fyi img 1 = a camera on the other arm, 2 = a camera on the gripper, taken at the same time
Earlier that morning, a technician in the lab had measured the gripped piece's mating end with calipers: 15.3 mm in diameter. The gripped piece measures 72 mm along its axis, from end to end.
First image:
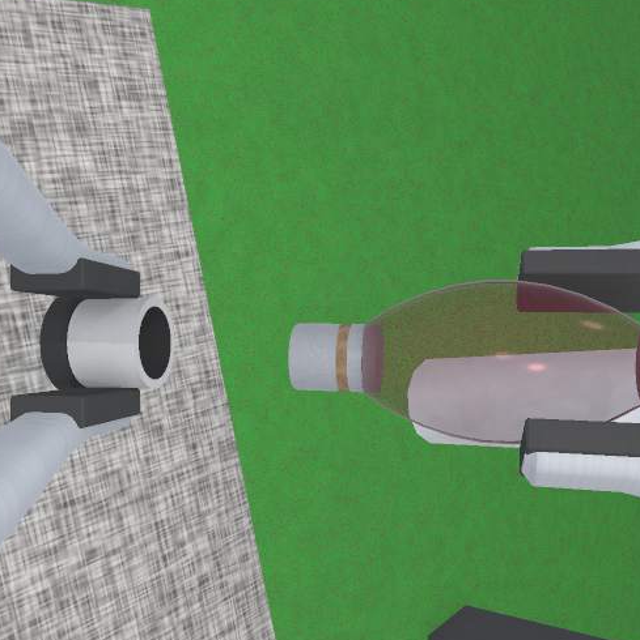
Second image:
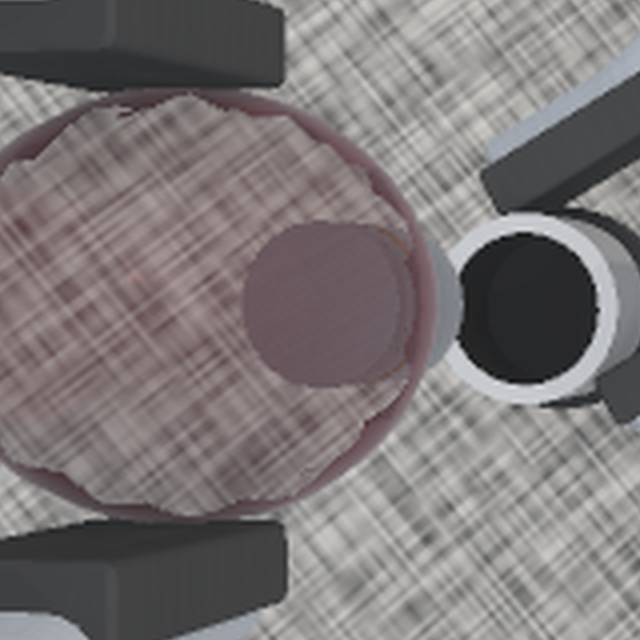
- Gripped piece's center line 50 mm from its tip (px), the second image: (169, 305)
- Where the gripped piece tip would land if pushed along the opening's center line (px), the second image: (481, 302)
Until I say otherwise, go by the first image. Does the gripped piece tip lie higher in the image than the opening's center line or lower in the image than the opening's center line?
Lower
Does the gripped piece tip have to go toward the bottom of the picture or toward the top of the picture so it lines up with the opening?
Up
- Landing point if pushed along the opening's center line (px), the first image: (162, 355)
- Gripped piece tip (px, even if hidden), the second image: (392, 303)
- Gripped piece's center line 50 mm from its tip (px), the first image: (527, 362)
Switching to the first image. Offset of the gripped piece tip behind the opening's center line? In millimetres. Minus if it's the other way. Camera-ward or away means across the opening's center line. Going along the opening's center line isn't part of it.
4
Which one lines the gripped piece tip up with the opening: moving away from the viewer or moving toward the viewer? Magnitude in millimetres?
Toward, 4 mm
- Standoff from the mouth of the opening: 33 mm
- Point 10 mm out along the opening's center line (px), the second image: (501, 309)
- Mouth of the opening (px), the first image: (155, 343)
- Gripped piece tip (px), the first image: (295, 356)
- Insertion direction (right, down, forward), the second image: [0.18, 0.01, 0.98]
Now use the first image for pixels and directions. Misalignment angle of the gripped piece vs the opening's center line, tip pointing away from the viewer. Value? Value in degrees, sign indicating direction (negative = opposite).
-2
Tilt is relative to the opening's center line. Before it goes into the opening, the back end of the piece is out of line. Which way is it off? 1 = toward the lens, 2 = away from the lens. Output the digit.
2
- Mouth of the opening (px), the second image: (524, 308)
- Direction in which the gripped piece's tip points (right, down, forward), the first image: [-0.97, -0.02, 0.26]
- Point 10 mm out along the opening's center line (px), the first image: (194, 342)
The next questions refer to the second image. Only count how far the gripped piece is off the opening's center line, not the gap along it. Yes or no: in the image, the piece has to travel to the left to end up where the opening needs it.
No
